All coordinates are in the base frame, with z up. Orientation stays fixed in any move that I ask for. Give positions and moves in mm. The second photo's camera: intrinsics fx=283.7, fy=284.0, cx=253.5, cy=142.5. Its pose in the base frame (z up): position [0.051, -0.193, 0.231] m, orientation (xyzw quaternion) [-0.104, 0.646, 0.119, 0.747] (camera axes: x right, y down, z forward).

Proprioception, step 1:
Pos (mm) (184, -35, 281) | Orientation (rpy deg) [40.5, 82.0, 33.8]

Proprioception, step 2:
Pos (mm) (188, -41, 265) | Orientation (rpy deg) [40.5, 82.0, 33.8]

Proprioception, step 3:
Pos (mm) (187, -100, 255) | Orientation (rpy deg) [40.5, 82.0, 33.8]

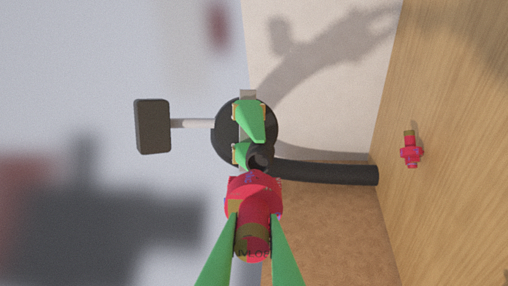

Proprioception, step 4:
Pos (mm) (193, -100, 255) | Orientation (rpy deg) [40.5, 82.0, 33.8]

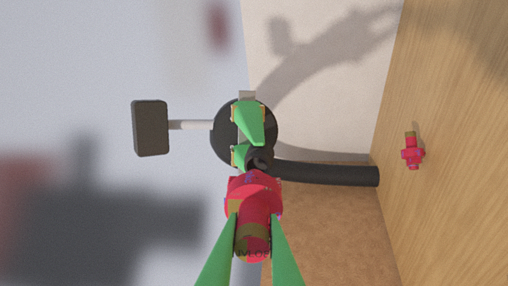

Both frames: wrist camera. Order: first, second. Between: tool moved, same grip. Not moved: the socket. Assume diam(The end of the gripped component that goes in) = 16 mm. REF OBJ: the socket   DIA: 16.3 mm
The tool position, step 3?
(187, -100, 255)
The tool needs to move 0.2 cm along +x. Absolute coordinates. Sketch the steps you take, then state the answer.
Now at (193, -100, 255)
Move by (2, 0, 0)
x: 193 + 2 = 195
y: -100 + 0 = -100
z: 255 + 0 = 255
So: (195, -100, 255)
